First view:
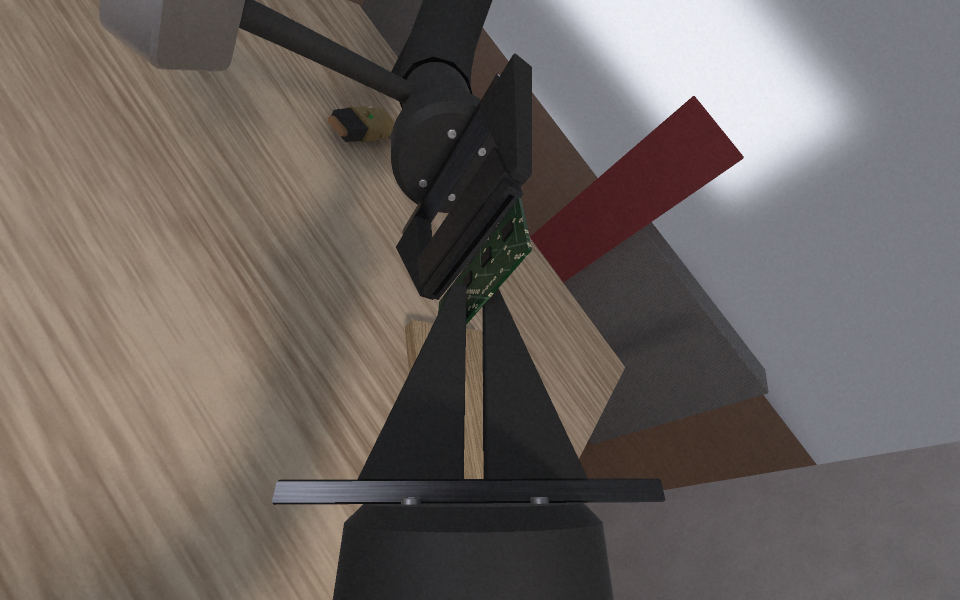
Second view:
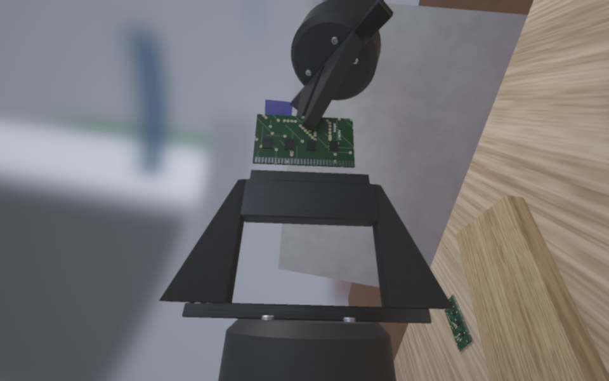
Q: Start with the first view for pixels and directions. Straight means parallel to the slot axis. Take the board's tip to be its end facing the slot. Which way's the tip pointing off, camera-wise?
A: Away from the camera.
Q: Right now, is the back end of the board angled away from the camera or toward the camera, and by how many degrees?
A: Toward the camera, 8 degrees
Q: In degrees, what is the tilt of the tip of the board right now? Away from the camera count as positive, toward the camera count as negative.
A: +8°
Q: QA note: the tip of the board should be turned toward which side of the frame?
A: Left
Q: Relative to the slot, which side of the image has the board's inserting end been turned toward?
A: Right
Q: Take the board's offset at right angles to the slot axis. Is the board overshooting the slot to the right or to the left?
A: right
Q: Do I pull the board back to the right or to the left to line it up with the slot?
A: left
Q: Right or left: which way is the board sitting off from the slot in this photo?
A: right
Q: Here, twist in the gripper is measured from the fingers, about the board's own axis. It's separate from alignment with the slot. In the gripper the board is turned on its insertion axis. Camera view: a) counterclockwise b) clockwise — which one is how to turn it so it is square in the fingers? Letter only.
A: a
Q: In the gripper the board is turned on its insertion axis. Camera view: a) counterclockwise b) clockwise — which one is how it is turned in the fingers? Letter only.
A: b
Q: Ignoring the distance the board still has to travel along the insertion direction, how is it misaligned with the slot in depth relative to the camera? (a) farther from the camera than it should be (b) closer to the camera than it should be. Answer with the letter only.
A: b
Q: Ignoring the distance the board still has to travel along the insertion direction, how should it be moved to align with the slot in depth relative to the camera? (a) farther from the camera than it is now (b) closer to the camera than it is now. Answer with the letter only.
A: a
